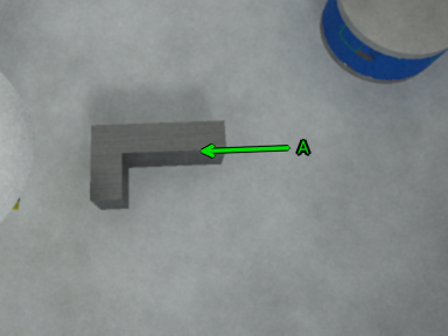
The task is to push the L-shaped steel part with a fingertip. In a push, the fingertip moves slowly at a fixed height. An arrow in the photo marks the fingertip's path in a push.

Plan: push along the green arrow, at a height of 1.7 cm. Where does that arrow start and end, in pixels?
From (287, 147) to (203, 151)

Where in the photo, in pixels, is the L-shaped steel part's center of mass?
(147, 155)

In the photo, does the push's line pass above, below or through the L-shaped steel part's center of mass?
Through it

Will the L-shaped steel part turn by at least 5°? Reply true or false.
false
